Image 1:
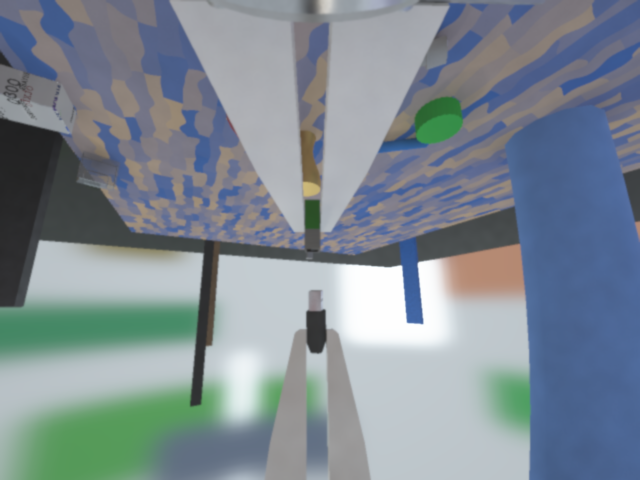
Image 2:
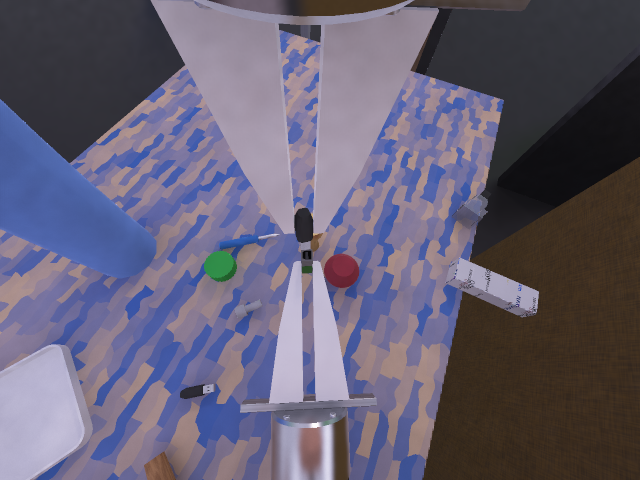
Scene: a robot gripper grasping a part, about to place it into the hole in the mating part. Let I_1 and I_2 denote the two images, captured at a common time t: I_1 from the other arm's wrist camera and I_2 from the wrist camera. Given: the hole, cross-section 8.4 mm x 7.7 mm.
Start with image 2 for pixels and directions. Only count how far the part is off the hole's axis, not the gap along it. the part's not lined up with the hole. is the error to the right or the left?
to the left
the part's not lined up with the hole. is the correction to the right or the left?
to the right
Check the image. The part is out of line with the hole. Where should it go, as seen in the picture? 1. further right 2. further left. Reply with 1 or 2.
1
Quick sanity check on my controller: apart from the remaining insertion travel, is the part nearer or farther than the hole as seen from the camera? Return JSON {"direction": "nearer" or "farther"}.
{"direction": "nearer"}
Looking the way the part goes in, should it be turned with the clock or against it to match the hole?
With it
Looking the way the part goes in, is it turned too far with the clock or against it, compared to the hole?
Against it
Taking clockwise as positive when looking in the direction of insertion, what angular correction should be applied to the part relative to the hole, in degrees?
15°
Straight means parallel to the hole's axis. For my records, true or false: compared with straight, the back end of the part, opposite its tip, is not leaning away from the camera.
False
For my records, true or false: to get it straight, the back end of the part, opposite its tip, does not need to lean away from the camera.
True
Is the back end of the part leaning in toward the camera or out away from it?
away
